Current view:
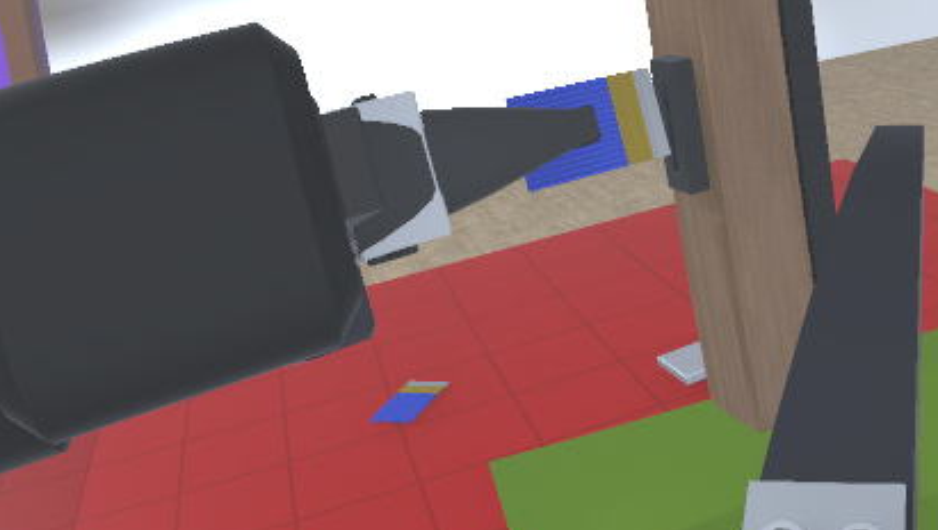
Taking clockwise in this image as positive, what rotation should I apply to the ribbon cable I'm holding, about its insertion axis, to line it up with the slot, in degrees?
+16°

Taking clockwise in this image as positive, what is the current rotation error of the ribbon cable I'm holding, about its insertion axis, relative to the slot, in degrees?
-16°

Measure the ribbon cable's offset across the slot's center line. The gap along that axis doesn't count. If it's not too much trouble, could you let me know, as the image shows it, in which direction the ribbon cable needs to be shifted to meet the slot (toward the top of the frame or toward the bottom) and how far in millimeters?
Toward the bottom of the frame, 3.9 mm

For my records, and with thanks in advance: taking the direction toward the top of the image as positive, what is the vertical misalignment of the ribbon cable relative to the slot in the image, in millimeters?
+3.9 mm
